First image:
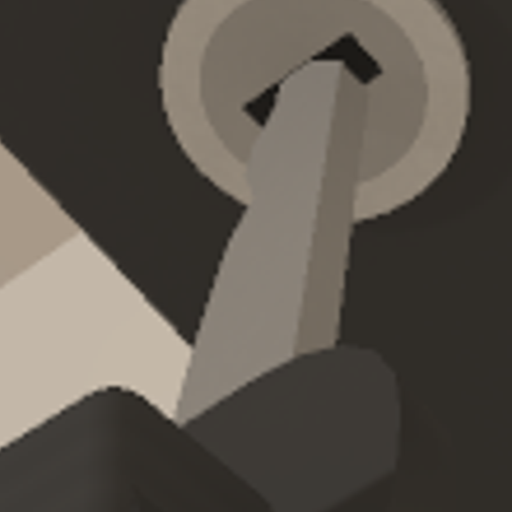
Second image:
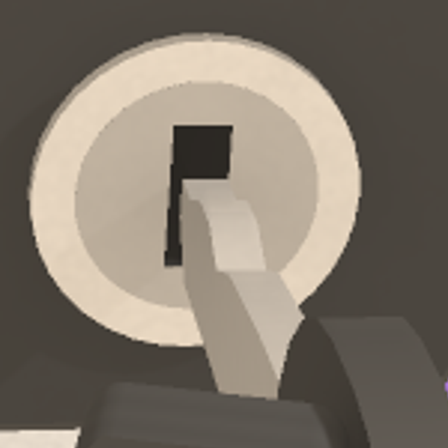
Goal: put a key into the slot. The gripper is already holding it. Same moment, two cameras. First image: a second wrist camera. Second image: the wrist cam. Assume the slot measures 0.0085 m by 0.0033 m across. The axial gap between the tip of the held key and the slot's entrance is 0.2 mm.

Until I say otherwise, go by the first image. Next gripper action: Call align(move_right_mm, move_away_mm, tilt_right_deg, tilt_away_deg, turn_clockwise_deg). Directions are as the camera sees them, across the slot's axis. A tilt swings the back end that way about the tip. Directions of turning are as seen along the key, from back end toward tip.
align(0.2, 0.2, 0, 0, 0)
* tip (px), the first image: x=309, y=86
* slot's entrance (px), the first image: x=312, y=89
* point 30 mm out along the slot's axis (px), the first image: x=252, y=412
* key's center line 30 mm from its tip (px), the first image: x=248, y=409
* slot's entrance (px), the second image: x=198, y=196
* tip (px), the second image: x=203, y=197
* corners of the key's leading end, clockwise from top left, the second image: x=182, y=178, x=227, y=178, x=224, y=216, x=179, y=217
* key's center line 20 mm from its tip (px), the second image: x=264, y=360
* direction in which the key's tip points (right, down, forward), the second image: [-0.23, -0.32, 0.92]
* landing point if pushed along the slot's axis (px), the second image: x=203, y=196
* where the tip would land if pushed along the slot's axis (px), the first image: x=309, y=85
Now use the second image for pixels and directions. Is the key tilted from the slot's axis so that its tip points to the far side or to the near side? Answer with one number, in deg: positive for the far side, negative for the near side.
0
